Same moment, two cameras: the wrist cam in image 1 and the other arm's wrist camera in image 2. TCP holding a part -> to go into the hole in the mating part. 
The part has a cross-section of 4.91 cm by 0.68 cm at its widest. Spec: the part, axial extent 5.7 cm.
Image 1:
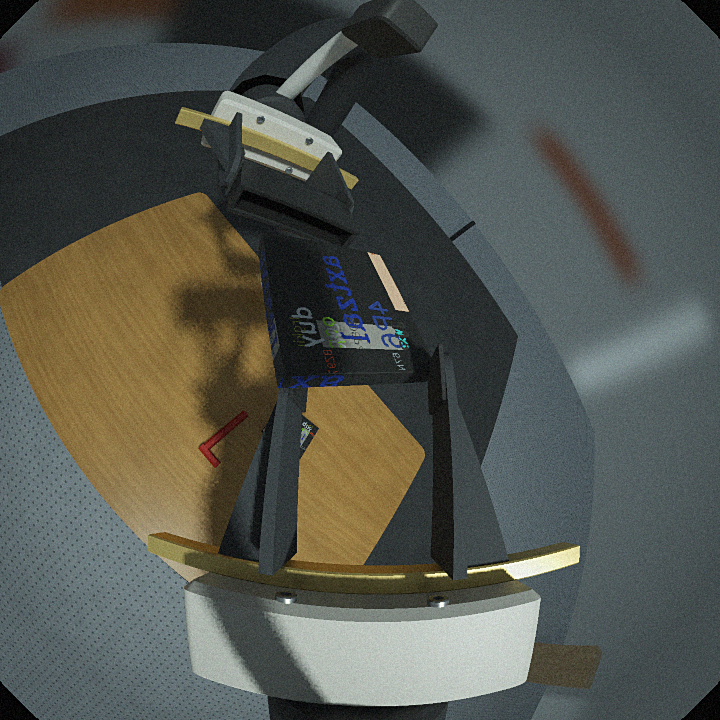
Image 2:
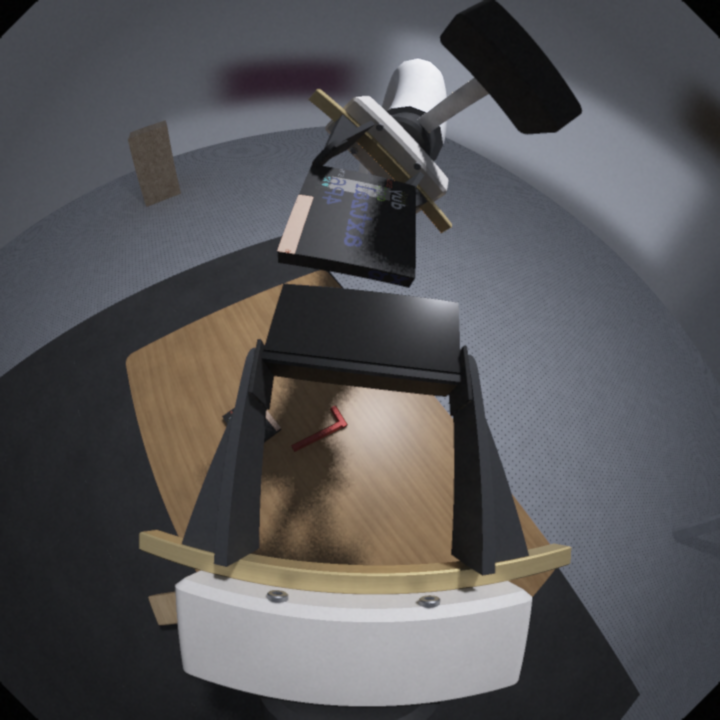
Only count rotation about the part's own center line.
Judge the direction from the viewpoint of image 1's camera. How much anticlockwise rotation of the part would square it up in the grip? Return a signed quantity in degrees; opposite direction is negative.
28.8
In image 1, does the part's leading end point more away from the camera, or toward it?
Away
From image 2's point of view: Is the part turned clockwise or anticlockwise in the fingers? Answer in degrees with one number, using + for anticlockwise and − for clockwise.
28.8
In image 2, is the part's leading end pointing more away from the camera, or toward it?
Toward
